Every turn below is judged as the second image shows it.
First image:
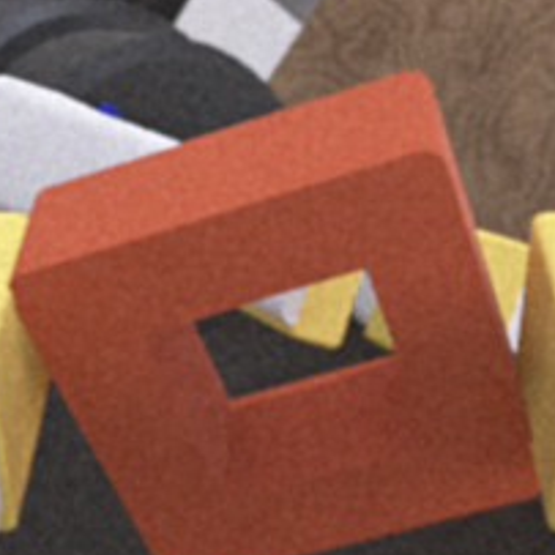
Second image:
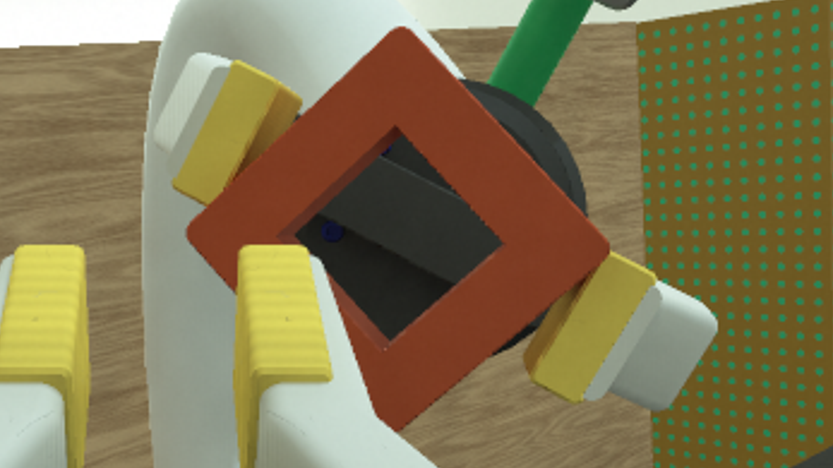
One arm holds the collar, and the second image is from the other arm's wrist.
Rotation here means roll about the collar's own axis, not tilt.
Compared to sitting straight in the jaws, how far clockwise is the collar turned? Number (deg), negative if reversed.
19

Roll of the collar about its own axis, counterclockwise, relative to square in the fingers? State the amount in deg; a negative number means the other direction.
-19
